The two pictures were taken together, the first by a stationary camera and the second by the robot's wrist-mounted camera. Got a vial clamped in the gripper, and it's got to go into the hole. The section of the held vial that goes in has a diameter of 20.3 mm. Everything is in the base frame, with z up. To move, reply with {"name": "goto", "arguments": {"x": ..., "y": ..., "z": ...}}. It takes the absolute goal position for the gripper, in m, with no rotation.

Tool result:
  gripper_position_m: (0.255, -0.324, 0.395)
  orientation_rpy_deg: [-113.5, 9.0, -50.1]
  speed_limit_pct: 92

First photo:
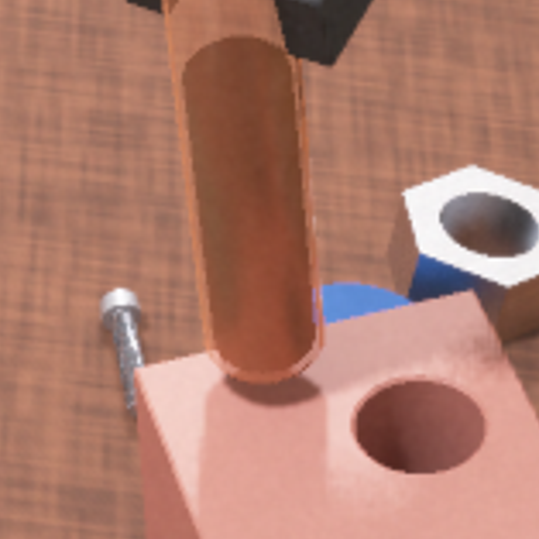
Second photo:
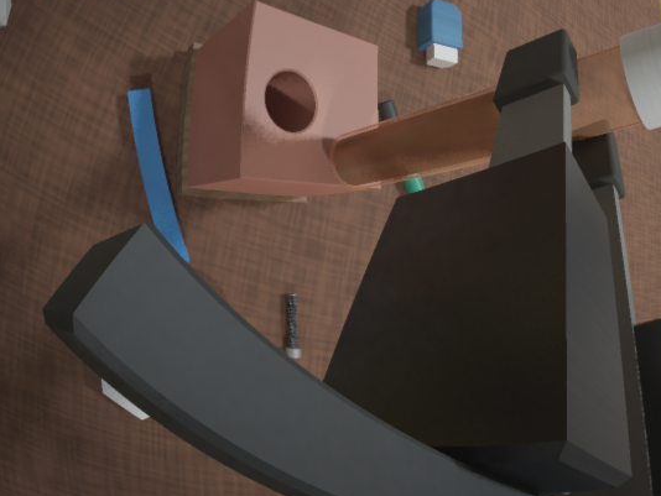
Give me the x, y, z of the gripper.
(0.255, -0.324, 0.395)
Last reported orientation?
[-113.5, 9.0, -50.1]
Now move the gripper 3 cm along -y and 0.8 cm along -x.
{"name": "goto", "arguments": {"x": 0.247, "y": -0.354, "z": 0.395}}
